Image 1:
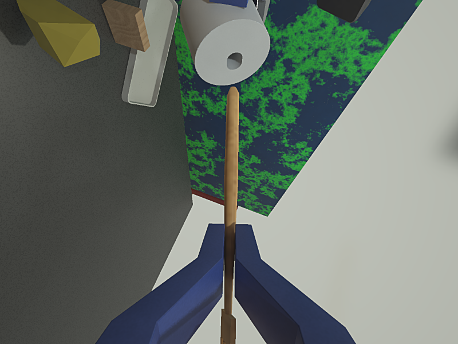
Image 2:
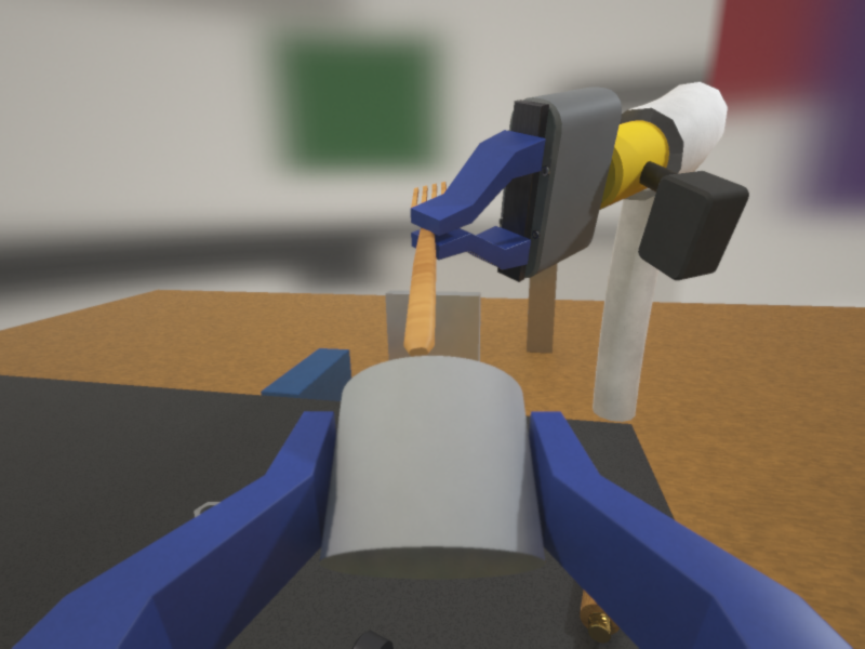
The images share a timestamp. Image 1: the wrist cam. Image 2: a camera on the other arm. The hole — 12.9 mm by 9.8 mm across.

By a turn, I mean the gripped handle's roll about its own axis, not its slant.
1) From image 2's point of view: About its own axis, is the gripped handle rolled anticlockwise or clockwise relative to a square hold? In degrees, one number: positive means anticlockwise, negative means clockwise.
13
